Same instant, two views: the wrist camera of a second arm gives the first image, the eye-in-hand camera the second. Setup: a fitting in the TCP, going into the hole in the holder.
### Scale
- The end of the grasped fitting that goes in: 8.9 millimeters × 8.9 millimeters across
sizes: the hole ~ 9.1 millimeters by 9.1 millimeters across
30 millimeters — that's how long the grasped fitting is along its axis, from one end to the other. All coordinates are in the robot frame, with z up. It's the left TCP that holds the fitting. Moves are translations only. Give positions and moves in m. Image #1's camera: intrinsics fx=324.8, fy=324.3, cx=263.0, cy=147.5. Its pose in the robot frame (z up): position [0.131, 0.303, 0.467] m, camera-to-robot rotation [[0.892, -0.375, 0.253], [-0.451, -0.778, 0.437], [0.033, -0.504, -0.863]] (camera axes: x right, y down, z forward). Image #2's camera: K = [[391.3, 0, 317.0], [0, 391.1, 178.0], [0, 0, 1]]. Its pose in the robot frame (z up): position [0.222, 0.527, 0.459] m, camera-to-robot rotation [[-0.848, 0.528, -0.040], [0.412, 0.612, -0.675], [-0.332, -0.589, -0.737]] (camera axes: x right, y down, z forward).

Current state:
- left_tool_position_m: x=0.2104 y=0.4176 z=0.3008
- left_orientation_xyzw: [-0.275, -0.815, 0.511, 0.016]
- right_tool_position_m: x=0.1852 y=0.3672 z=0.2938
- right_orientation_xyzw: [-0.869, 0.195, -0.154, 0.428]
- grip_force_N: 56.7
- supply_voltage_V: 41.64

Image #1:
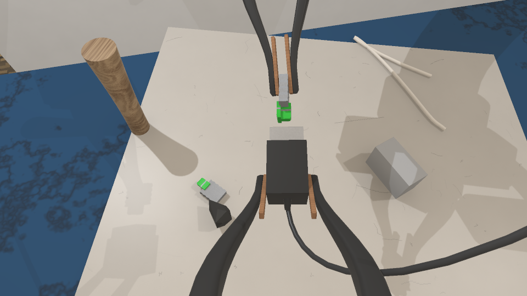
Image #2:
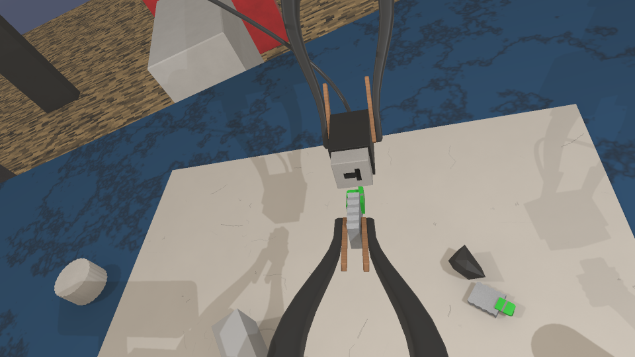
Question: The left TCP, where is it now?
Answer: x=0.2104 y=0.4176 z=0.3008
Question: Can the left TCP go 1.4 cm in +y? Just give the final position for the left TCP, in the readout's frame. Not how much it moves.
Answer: x=0.2104 y=0.4316 z=0.3008
